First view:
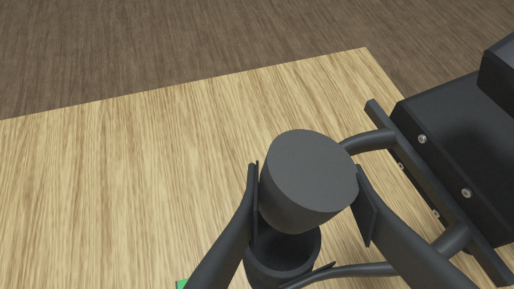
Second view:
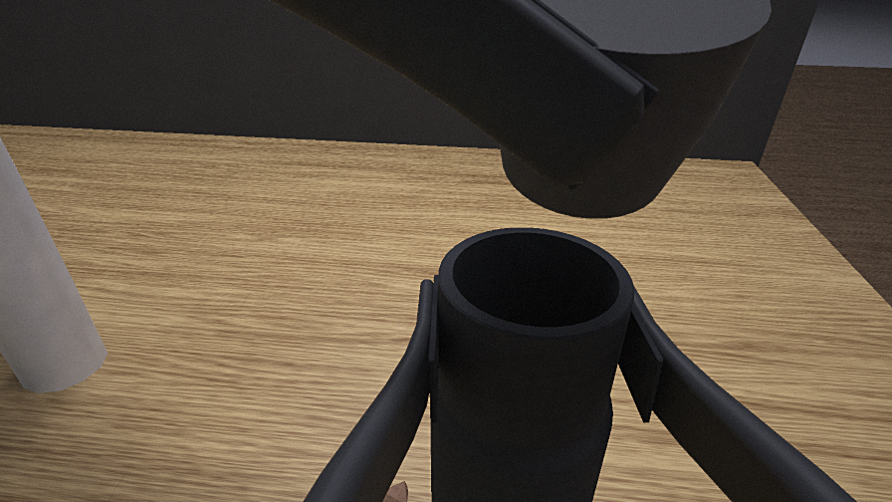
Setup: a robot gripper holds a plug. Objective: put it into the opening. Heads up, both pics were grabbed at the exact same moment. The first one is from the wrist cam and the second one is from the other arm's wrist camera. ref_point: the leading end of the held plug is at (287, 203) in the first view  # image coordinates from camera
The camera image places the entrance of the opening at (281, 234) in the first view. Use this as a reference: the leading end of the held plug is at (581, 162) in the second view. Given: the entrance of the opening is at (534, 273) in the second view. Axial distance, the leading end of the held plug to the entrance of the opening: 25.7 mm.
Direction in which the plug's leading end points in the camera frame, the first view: [-0.24, 0.61, 0.76]
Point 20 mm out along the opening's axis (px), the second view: (544, 183)
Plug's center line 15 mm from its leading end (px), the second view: (600, 83)
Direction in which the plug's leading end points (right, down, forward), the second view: [0.01, 0.66, 0.75]
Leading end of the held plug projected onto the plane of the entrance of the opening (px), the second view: (562, 284)
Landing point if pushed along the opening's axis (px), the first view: (284, 222)

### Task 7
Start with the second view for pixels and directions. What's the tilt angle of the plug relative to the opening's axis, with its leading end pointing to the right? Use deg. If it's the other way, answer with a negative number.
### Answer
-3

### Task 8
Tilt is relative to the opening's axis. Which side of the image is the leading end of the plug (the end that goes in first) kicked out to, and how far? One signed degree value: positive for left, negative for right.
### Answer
3°

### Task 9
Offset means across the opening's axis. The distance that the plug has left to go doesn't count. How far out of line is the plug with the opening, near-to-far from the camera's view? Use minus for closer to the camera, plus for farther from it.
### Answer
-2.6 mm

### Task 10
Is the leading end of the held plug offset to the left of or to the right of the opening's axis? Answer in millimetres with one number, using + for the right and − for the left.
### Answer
5.8

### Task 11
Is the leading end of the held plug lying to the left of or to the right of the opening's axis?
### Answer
Right

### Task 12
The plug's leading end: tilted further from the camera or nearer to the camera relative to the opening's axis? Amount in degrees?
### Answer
Further, 16 deg

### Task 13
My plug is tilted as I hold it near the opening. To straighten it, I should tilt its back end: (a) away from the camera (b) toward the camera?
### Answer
a
